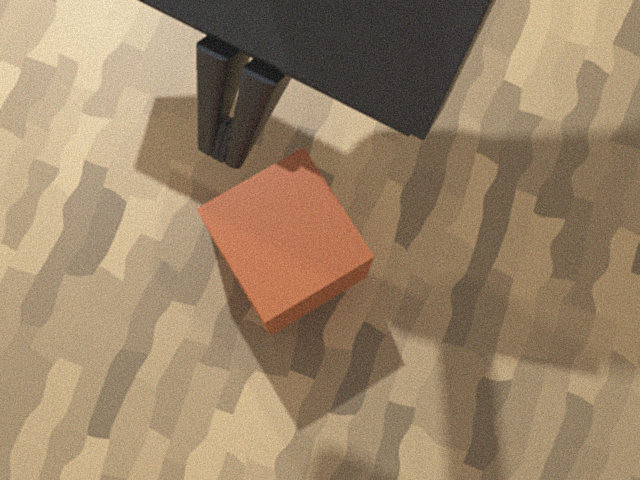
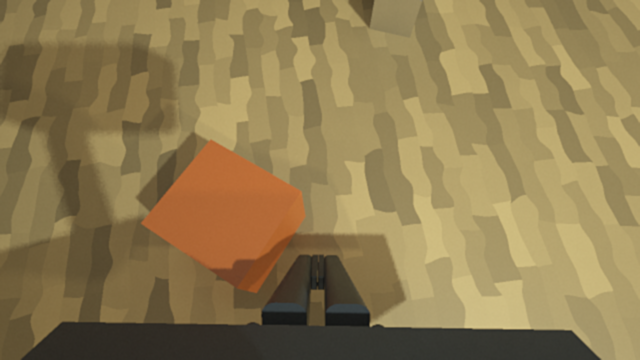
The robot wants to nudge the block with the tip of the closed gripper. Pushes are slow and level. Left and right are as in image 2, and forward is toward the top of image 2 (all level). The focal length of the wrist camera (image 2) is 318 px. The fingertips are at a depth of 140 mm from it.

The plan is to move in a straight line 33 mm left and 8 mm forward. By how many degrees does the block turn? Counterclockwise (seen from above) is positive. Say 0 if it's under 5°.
-22

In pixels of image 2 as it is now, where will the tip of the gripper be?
(245, 241)

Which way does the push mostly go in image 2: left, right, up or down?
left

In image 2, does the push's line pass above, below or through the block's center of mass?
Below it
